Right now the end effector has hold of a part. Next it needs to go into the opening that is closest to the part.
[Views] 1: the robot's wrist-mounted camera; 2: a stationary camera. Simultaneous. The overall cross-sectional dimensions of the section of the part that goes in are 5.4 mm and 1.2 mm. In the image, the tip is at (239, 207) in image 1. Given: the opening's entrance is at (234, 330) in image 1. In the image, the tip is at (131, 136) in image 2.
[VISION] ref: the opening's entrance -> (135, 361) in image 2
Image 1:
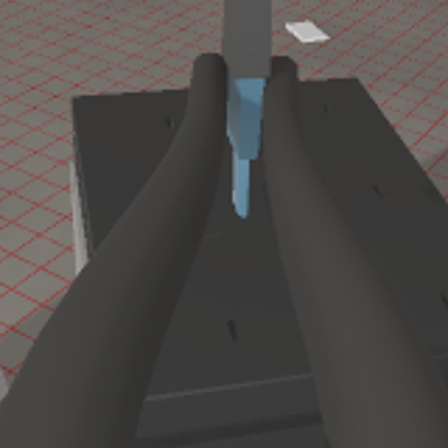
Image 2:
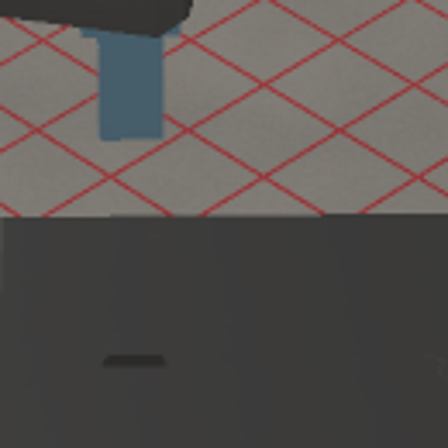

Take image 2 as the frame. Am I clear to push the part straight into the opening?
Yes. It's lined up and straight, so guide it straight in.
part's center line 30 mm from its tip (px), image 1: (246, 23)
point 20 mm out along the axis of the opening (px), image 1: (238, 229)
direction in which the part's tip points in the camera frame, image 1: [-0.05, 0.88, 0.47]
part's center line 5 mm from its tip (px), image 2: (131, 86)
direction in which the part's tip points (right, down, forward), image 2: [0.03, 0.69, 0.72]
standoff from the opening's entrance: 23.9 mm
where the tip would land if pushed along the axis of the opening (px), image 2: (134, 360)
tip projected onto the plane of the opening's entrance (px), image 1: (234, 330)
